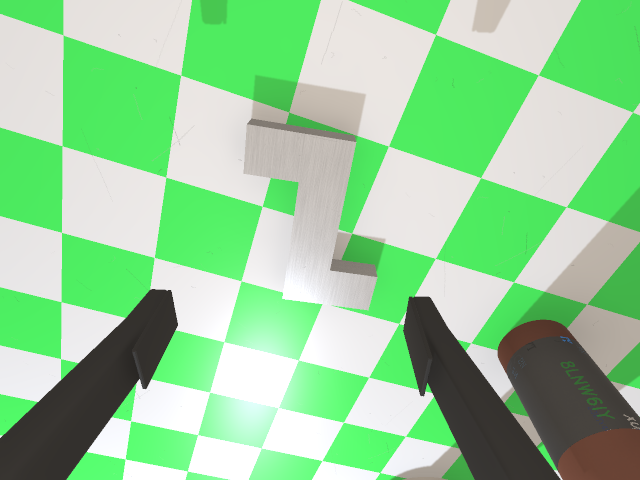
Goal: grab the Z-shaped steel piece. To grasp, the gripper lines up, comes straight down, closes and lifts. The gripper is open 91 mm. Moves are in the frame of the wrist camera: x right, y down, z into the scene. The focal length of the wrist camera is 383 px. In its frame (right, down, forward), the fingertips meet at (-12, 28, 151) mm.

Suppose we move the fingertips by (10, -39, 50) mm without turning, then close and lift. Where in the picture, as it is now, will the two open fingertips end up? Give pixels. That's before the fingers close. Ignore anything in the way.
(229, 215) and (403, 220)

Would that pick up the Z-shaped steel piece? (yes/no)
yes
